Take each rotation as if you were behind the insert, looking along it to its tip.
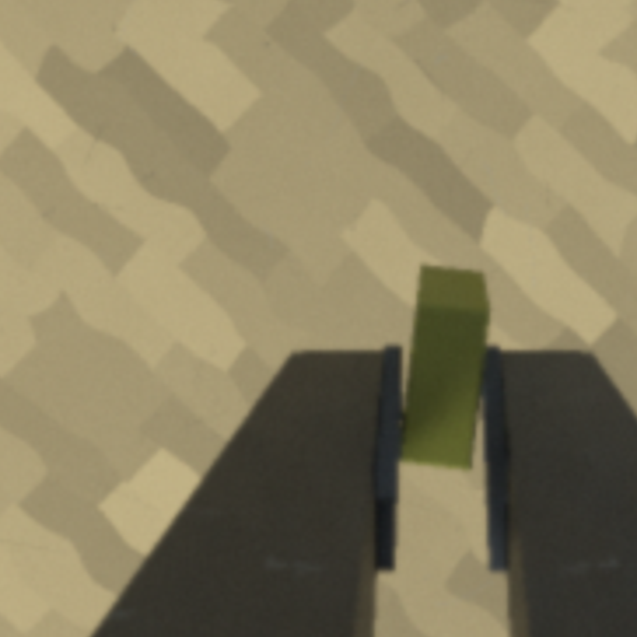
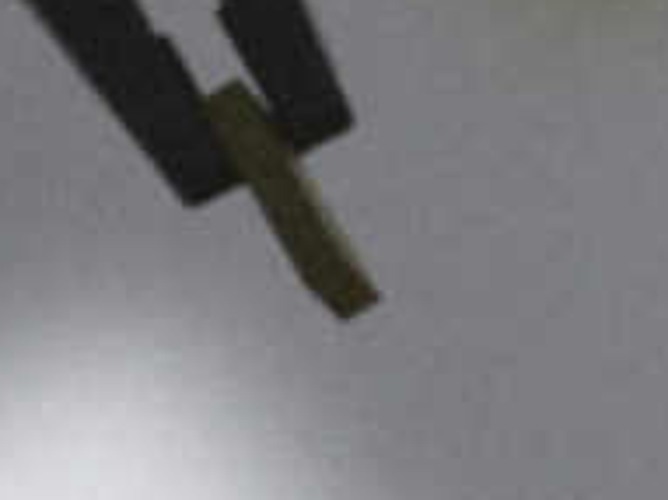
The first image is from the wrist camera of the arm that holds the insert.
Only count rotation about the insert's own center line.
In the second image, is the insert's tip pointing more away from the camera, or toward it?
toward
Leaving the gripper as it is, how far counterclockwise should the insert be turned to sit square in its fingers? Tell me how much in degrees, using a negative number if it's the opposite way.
+6.9
